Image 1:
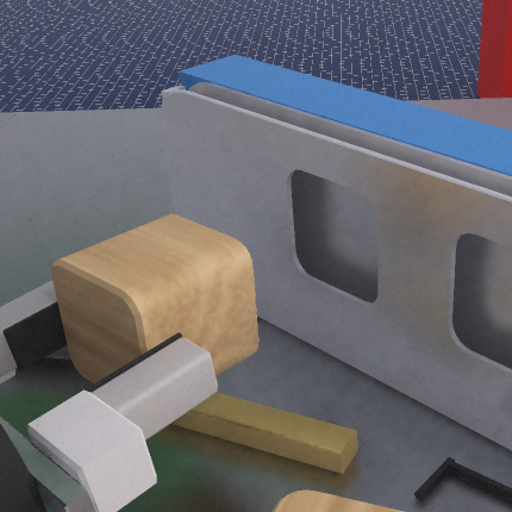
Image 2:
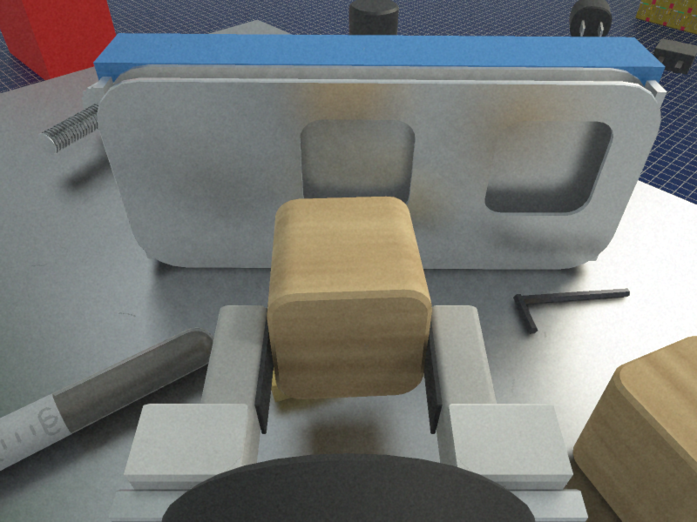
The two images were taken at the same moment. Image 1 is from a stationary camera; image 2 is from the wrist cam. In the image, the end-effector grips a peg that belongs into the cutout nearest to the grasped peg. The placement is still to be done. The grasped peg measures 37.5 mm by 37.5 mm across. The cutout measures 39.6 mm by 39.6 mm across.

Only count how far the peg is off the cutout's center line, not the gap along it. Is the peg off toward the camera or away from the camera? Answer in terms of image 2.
toward the camera
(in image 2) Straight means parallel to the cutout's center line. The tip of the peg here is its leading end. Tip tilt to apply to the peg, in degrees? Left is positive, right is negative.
-3°
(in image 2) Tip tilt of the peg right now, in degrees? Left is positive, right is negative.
+3°
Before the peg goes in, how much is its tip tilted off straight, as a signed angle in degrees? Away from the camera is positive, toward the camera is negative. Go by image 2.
+2°
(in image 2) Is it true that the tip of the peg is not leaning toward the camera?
Yes
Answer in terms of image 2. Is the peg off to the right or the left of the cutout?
It's off to the left.
